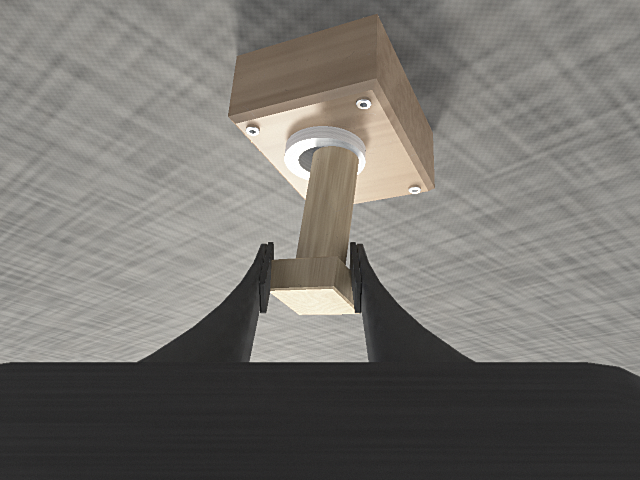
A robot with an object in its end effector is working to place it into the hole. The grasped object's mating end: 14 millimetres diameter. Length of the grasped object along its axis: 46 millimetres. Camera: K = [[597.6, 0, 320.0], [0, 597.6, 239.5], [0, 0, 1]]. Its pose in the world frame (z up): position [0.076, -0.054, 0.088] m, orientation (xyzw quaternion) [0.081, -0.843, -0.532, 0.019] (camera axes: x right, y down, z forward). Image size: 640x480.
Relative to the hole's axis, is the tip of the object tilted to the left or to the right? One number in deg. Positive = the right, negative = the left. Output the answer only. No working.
5
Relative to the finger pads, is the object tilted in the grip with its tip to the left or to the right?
Right
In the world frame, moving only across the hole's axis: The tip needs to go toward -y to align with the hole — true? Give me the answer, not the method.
No
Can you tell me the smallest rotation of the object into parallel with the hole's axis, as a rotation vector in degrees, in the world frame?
[1, -5, 0]
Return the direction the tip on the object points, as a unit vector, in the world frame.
[-0.08, -0.02, -1.00]
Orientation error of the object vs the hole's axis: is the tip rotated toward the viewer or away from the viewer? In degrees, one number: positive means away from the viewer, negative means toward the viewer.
-1
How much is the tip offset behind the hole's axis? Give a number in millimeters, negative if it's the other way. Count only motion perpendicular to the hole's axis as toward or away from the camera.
-2.6
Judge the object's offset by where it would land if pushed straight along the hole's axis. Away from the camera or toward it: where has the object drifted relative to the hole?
Toward it
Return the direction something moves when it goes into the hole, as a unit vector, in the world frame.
[0.00, 0.00, -1.00]
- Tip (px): [335, 159]
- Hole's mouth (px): [324, 161]
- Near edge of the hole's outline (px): [325, 146]
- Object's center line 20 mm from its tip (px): [327, 218]
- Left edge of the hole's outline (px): [298, 160]
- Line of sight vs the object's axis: 57 degrees
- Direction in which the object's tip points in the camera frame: [0.14, -0.90, 0.42]
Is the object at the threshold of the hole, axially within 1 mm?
Yes
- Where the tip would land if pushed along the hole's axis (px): [336, 157]
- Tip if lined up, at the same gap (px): [324, 163]
